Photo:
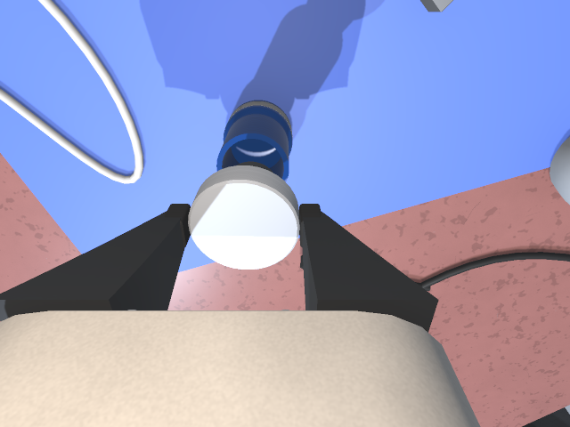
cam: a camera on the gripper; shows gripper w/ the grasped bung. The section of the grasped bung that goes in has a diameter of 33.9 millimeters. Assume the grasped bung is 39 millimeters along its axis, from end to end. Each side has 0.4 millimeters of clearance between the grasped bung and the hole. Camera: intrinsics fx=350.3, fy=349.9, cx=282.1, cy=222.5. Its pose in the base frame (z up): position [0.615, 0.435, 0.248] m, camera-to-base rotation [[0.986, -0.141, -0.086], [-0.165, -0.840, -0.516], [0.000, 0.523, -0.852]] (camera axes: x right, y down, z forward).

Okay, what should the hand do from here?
Swing the grasped bung's rear end 4 degrees closer to the camera, pivoting on its leading end. Move the grasped bung 0.10 cm left and 0.09 cm closer to the camera. Then push it straight in.
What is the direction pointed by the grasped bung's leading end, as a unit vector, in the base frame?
[0.03, 0.06, -1.00]
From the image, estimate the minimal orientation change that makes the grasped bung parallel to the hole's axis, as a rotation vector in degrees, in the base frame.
[-4, 2, 0]
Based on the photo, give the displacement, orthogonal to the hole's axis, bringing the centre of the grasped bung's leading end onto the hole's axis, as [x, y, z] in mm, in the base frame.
[-0.6, 1.2, 0.0]
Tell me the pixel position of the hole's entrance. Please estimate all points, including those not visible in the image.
[253, 168]
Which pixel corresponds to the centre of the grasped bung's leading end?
[252, 184]
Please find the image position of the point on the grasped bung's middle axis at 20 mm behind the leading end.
[248, 205]
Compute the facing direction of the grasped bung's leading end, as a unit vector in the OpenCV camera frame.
[0.02, -0.58, 0.82]
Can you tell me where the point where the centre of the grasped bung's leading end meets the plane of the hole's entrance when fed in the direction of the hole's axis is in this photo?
[254, 170]
